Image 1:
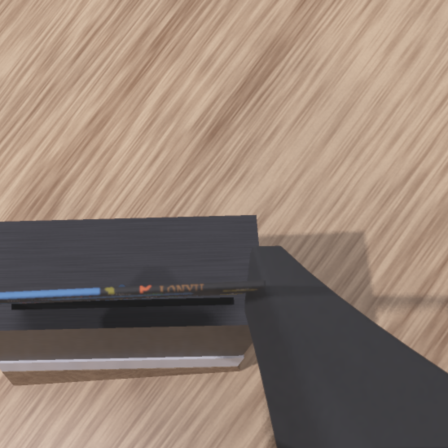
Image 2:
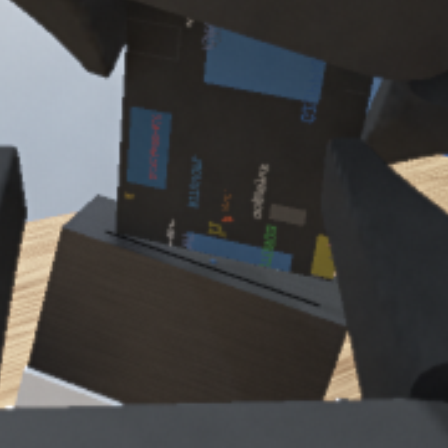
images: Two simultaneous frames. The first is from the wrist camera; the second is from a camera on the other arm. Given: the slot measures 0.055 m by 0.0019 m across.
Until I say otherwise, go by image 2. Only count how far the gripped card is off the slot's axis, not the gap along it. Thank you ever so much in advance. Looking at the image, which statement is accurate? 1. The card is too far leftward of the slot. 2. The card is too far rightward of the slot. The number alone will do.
2
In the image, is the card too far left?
No
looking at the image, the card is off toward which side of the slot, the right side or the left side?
the right side
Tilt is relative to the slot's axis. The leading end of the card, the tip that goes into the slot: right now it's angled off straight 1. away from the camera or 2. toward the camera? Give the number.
1
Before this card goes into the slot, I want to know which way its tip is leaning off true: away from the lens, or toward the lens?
Away from the lens
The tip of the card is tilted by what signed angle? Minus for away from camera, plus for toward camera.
-14.1°
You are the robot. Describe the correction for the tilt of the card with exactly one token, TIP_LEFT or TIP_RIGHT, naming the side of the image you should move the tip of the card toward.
TIP_LEFT
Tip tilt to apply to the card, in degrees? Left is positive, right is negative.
+7.9°
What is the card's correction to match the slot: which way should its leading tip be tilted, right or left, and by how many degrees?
Left, 7.9 degrees
